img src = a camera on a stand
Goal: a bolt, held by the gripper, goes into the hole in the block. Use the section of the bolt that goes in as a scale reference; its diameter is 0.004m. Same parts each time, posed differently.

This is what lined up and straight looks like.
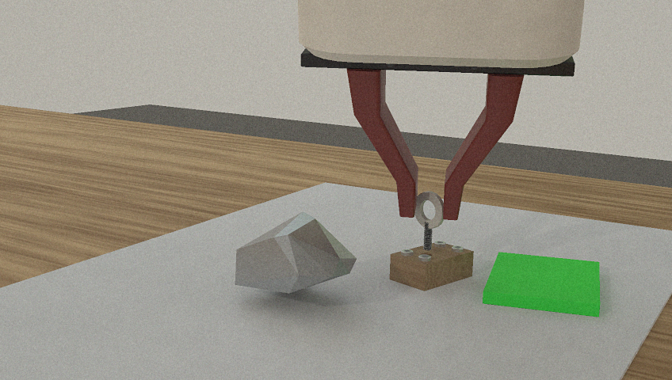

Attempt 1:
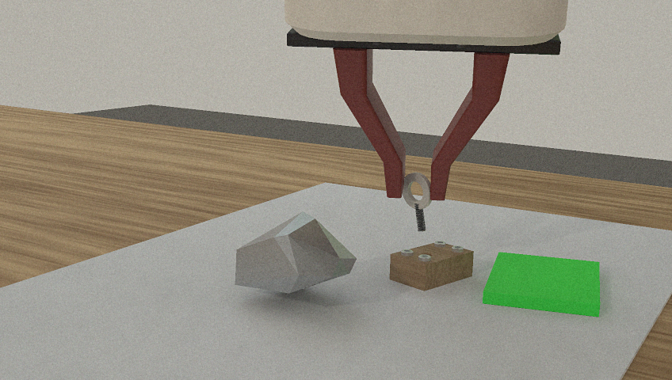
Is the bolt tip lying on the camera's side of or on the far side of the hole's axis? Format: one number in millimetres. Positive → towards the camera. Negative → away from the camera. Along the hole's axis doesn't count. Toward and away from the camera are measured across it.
0
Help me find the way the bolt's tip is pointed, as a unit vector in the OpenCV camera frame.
[0.14, 0.98, 0.16]

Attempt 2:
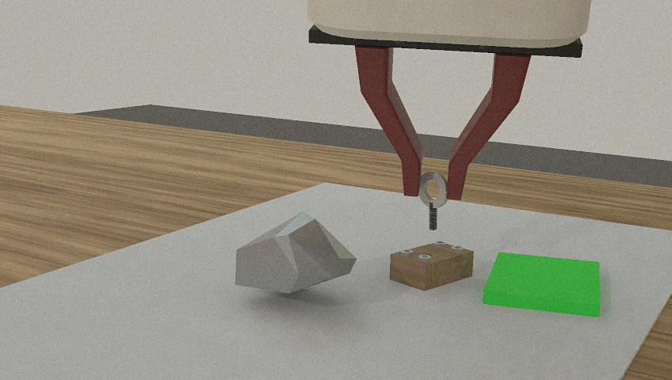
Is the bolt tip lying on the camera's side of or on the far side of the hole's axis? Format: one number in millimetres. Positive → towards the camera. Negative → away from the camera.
-3
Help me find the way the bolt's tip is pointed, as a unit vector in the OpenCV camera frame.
[0.02, 0.98, 0.19]

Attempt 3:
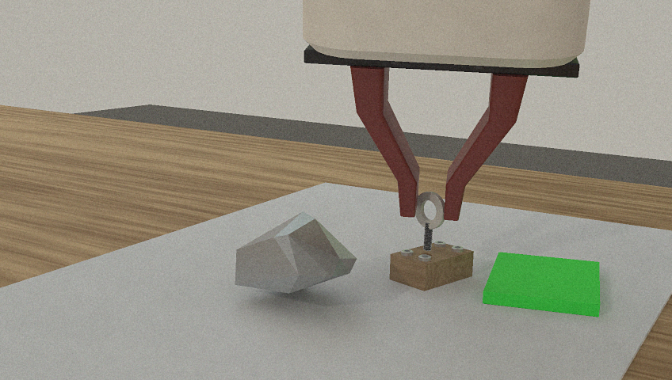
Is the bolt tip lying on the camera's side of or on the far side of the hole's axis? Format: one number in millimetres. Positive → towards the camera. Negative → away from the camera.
2
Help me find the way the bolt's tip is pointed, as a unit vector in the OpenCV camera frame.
[-0.04, 0.98, 0.20]

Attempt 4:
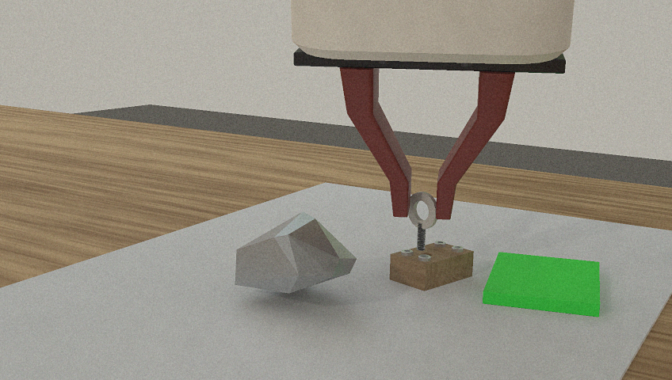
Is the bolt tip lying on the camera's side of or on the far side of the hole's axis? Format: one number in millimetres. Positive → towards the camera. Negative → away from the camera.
0
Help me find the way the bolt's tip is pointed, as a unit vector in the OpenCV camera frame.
[-0.02, 0.98, 0.21]

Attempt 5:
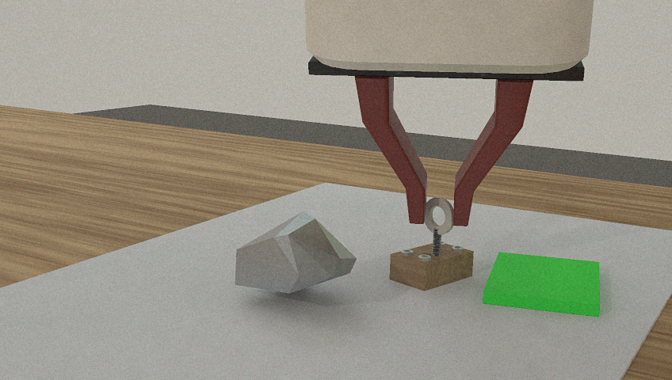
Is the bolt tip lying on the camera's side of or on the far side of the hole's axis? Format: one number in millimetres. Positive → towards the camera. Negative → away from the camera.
2
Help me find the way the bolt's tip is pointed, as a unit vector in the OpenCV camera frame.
[-0.04, 0.98, 0.20]

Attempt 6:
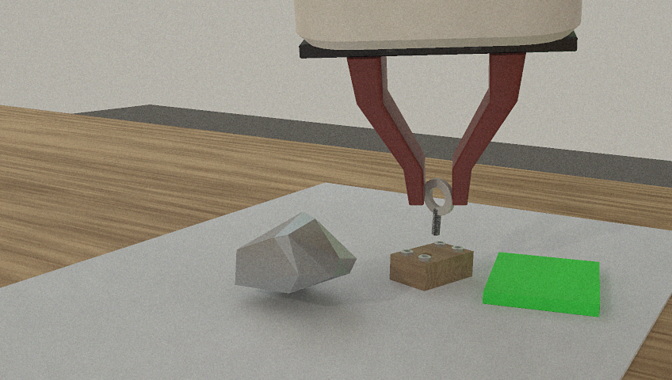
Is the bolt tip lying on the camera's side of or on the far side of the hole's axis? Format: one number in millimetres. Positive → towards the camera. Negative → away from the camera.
0
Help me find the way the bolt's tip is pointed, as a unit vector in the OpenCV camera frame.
[-0.03, 0.92, 0.39]

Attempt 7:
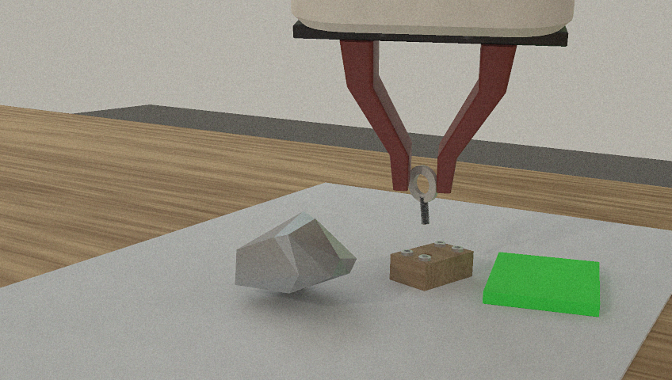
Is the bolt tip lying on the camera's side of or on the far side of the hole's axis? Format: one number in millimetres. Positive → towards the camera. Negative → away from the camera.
0
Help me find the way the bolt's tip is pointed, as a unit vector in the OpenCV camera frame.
[0.08, 0.98, 0.20]
